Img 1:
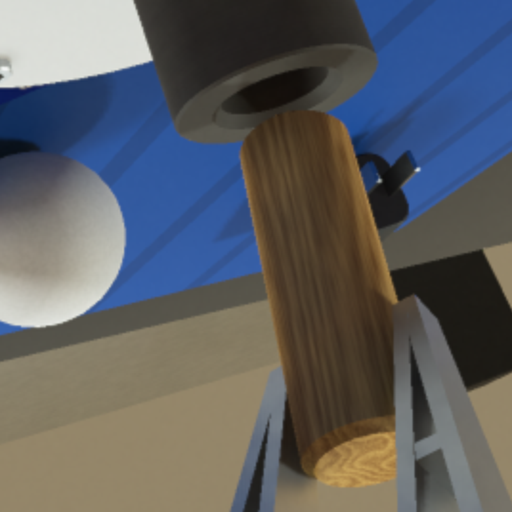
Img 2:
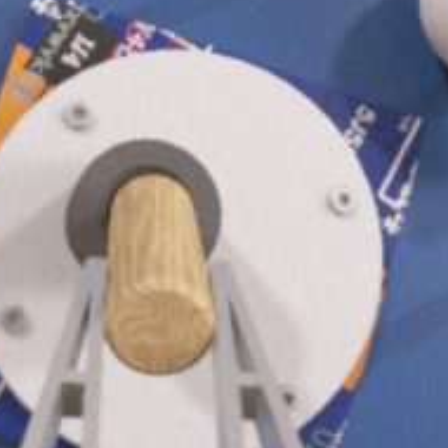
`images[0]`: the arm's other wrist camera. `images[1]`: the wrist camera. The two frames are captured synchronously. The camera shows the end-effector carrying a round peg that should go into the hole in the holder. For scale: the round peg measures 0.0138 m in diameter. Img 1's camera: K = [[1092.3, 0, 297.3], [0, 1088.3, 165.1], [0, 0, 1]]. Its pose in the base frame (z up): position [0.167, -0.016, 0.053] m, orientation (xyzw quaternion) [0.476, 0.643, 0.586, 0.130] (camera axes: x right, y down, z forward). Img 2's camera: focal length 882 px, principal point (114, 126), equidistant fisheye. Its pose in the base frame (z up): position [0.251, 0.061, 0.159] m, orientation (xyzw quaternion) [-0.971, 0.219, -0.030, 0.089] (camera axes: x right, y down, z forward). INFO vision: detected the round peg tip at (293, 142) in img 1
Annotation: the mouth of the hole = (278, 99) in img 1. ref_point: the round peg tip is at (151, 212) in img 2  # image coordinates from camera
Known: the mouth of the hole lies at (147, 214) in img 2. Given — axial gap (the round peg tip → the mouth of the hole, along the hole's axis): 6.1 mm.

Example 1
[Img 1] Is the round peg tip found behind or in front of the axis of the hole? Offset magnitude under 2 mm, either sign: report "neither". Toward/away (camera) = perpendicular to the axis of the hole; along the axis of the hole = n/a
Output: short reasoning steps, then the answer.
Tip at (293, 142), hole at (278, 99)
Gap along the axis ≈ 6.1 mm
Pushed straight in, it lands at (277, 99)
Its miss has a component of 0.3 px toward the viewer
Scale that way ≈ 2.64 px/mm
Offset = 0.3 / 2.64 = 0.1 mm
So: neither
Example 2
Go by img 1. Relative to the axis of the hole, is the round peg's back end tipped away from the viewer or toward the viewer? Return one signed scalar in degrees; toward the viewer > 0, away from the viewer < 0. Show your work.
If it were straight, the round peg would be seen about 73° from end-on
It's seen about 49° from end-on
Its back end leans 73 - 49 = 24° toward the viewer, so its tip points away from the viewer
So: 24
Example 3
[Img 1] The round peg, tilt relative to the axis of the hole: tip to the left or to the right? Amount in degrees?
Right, 4°
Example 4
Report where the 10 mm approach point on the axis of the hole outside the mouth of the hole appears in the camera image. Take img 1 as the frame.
(304, 171)
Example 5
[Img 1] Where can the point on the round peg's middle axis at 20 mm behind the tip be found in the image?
(325, 272)
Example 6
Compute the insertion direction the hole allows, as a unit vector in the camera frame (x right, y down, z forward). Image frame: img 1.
[-0.32, -0.91, 0.27]
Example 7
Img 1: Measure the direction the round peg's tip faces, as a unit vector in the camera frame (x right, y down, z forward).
[-0.18, -0.75, 0.64]
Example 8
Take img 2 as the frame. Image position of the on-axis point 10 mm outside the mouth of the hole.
(155, 210)
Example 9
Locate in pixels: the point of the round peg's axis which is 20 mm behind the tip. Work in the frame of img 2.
(155, 259)
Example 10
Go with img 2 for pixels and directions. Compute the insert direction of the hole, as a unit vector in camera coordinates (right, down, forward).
[-0.09, 0.16, 0.98]
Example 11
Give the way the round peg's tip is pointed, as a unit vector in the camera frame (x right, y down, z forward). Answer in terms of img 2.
[0.02, -0.25, 0.97]
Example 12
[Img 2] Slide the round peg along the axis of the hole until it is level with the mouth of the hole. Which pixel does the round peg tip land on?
(147, 214)
